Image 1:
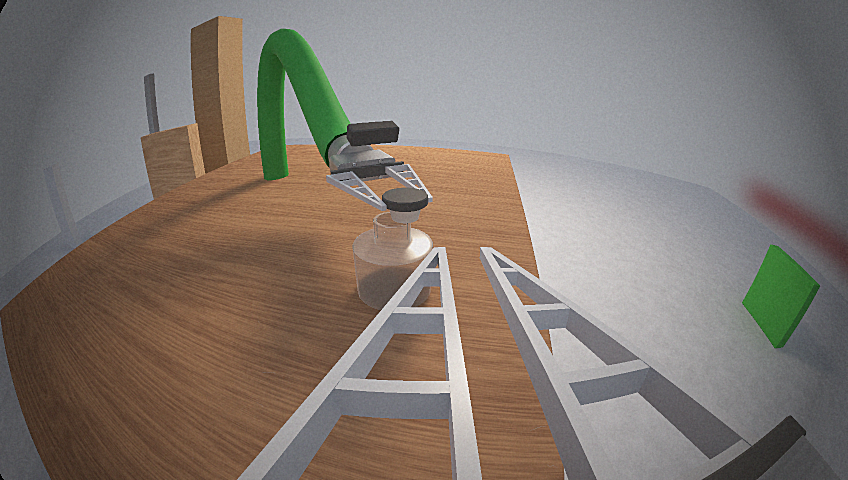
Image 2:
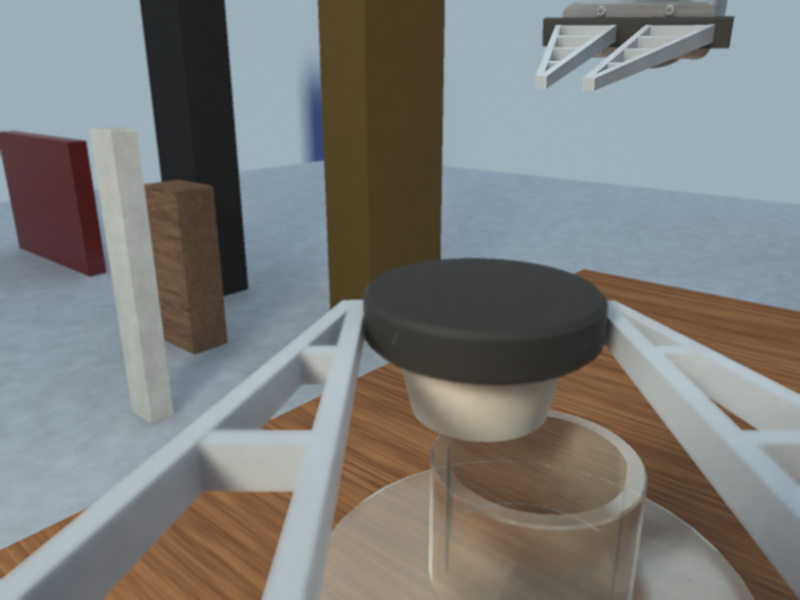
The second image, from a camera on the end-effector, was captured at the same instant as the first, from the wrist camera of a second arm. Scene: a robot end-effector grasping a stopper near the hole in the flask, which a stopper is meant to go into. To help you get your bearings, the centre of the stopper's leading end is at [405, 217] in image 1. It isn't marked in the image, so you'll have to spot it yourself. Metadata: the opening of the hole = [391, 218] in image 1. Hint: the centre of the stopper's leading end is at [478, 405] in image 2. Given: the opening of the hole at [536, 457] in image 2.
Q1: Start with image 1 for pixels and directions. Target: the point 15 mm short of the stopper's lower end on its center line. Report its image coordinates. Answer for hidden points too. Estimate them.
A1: [405, 203]
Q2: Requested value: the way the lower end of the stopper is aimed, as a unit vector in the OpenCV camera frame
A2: [-0.03, 0.87, 0.49]
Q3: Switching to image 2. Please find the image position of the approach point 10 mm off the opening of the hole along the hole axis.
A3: [539, 407]
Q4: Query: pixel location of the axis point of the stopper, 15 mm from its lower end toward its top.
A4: [481, 332]
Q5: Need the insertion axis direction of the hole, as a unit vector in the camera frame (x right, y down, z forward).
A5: [0.00, 0.95, 0.32]
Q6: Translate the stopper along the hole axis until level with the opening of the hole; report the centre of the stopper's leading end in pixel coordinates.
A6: [478, 425]
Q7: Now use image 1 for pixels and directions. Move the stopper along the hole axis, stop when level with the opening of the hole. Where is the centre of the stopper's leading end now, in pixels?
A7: [405, 221]
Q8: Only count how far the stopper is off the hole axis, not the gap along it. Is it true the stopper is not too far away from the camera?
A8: Yes
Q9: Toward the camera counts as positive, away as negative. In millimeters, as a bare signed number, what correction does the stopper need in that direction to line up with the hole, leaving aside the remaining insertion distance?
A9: -6.6
